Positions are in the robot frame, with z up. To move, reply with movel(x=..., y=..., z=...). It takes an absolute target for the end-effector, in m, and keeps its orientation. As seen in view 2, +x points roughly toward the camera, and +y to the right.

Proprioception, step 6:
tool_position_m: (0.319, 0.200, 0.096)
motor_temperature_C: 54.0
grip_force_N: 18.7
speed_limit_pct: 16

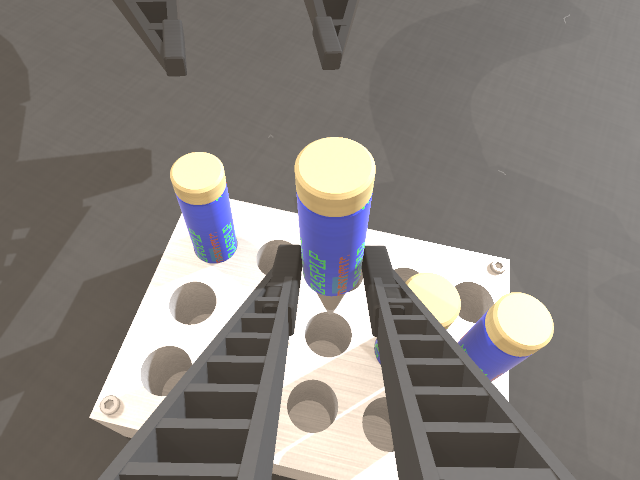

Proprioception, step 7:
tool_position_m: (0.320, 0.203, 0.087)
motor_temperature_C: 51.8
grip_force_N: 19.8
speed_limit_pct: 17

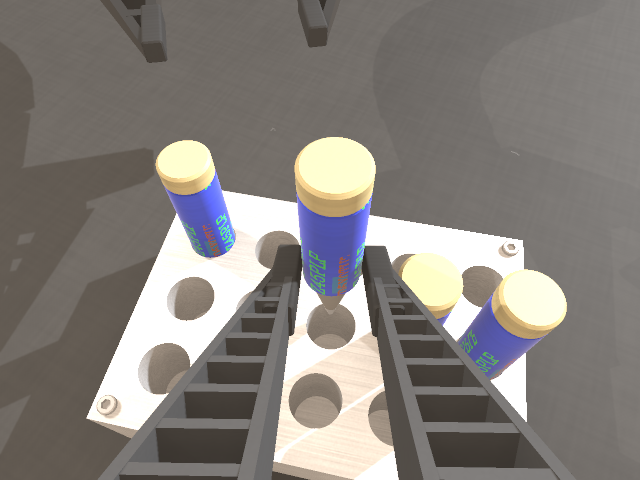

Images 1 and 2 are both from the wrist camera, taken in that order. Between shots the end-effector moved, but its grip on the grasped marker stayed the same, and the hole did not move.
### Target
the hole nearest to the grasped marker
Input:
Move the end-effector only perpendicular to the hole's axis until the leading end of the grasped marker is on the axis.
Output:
movel(x=0.324, y=0.203, z=0.087)
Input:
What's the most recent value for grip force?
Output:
19.8 N
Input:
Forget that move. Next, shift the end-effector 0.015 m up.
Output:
movel(x=0.320, y=0.203, z=0.102)
